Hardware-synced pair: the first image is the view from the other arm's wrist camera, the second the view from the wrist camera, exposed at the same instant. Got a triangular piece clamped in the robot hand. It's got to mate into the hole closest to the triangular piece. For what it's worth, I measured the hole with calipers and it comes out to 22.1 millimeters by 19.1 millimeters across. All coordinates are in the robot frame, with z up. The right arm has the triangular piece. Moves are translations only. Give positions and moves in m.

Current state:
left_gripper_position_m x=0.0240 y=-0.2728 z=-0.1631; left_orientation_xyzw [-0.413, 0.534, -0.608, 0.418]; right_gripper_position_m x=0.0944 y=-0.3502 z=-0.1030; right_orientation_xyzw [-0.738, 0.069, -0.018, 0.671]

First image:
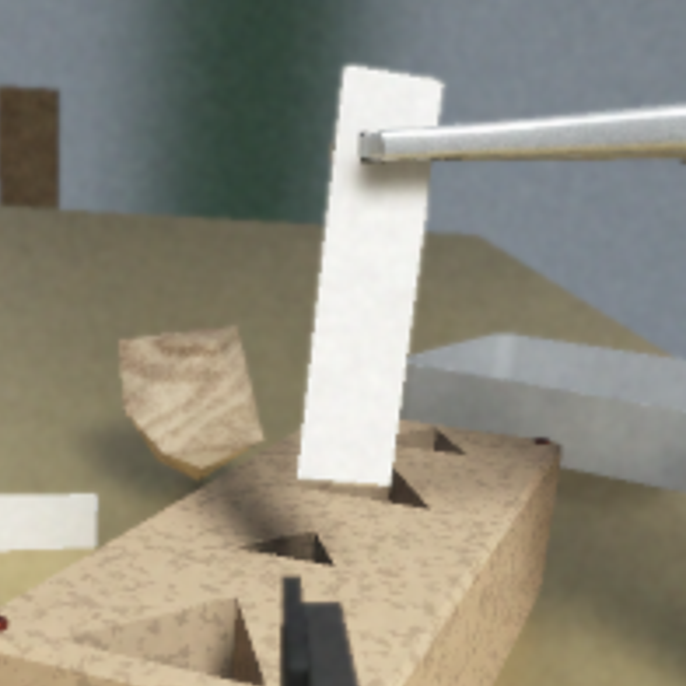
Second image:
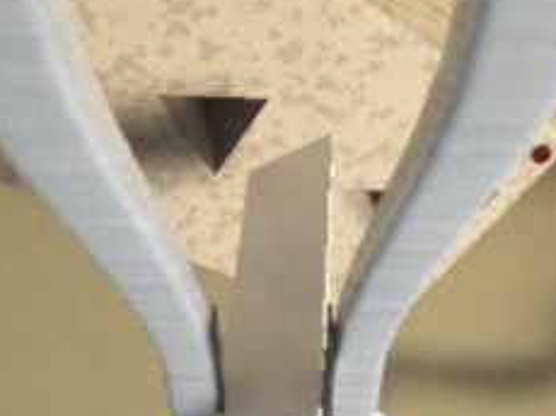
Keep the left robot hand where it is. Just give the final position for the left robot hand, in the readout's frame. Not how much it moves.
x=0.0240 y=-0.2728 z=-0.1631

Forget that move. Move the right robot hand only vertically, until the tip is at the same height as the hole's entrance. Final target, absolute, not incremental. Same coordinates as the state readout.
x=0.0944 y=-0.3502 z=-0.1223
